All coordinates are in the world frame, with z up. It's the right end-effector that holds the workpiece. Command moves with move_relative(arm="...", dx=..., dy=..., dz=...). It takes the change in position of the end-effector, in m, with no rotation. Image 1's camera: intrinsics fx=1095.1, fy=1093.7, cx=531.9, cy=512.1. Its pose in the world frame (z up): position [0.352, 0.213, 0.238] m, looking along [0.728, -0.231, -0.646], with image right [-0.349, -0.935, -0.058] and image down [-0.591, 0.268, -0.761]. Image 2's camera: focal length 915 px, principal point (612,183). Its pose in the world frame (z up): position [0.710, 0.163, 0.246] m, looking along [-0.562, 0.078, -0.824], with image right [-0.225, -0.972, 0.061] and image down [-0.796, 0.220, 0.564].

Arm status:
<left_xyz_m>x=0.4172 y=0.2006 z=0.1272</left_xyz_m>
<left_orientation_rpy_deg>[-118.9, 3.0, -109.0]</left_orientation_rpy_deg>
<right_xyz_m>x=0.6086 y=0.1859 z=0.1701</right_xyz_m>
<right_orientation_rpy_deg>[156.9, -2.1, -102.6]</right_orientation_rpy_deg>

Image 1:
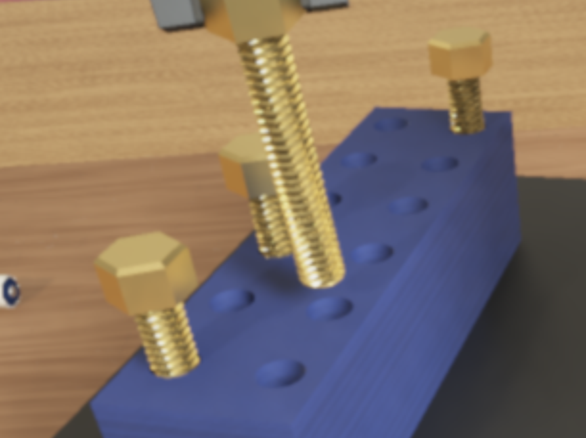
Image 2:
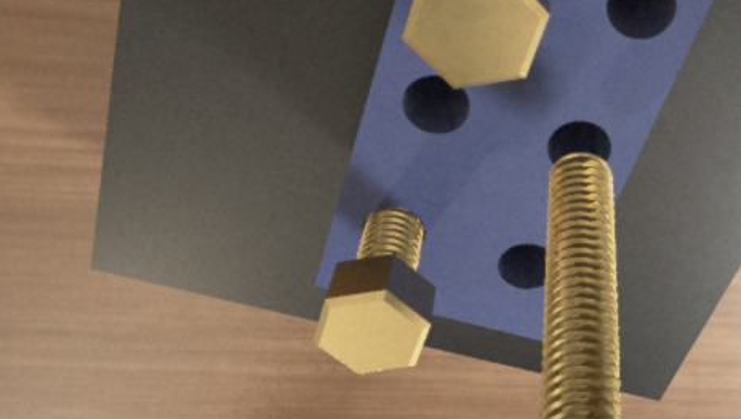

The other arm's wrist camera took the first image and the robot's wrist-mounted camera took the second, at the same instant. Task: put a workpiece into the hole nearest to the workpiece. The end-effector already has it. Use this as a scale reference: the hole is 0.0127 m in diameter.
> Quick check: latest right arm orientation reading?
[156.9, -2.1, -102.6]
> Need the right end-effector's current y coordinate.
0.1859
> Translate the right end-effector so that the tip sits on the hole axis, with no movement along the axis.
move_relative(arm="right", dx=-0.0002, dy=0.0001, dz=0.0000)
